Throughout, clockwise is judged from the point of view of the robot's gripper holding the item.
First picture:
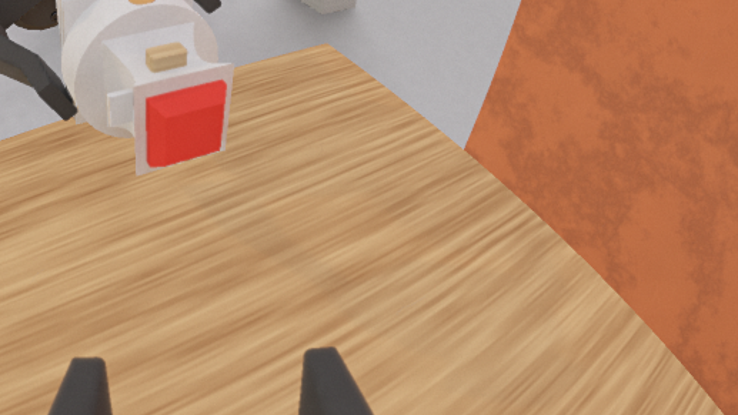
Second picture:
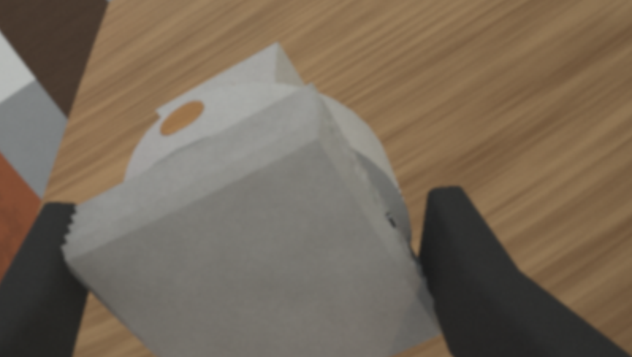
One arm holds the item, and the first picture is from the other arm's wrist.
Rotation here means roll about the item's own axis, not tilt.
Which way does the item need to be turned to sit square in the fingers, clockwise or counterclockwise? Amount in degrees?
Clockwise, 29°
